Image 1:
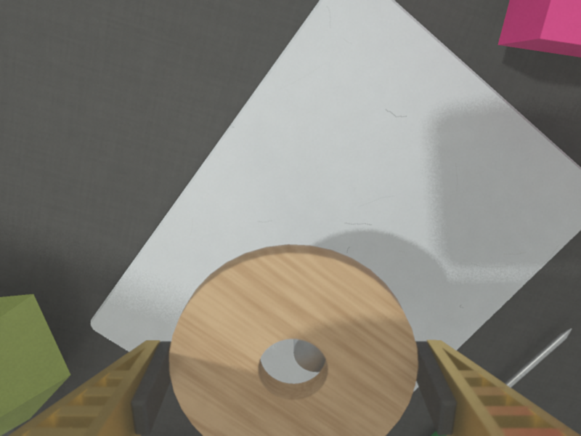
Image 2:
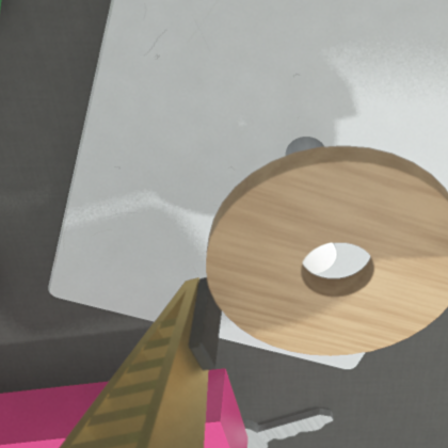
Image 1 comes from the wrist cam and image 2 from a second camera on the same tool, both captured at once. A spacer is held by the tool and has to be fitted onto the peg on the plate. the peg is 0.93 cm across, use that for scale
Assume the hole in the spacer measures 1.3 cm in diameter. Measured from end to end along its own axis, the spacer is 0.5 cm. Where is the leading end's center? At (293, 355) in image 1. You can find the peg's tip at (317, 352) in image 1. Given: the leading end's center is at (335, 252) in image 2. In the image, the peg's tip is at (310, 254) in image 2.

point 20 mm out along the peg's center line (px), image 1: (323, 428)
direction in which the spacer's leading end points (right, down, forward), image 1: [0.01, -0.28, 0.96]
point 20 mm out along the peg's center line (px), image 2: (313, 336)
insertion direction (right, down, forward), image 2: [-0.02, -0.60, 0.80]
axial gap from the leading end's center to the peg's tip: 0.9 mm
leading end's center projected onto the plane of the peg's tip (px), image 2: (335, 248)
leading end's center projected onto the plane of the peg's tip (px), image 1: (293, 352)
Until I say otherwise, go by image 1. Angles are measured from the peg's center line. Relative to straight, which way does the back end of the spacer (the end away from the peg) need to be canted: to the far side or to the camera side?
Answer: Far side
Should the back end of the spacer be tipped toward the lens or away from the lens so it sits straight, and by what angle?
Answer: Away from the lens, 2°
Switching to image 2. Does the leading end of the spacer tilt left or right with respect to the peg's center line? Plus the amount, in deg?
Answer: left, 1°
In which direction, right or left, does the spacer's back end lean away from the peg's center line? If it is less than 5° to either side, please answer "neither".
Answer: neither
